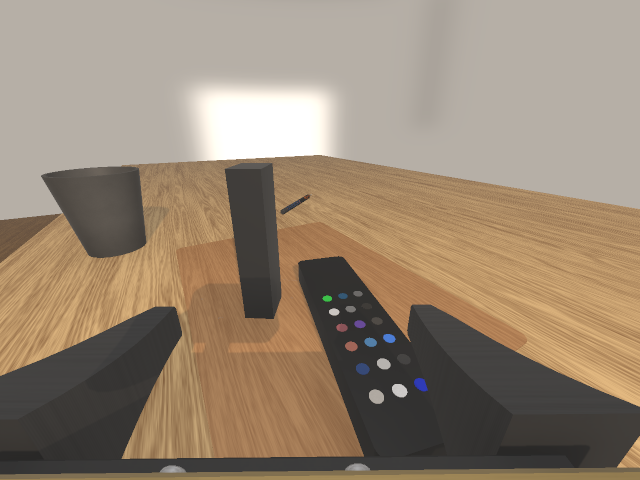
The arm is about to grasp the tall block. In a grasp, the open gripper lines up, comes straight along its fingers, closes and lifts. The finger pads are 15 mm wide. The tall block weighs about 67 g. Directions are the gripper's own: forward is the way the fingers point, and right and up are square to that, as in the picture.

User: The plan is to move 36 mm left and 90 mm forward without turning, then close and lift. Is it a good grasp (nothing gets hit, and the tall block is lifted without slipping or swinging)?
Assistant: Yes.

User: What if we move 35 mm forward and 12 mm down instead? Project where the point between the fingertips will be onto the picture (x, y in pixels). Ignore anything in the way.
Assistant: (300, 294)
